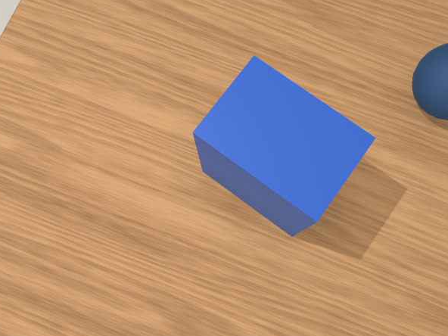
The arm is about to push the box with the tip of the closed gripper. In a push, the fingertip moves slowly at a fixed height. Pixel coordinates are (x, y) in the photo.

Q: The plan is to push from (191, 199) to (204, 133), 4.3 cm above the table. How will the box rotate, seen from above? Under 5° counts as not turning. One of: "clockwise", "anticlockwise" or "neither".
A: clockwise
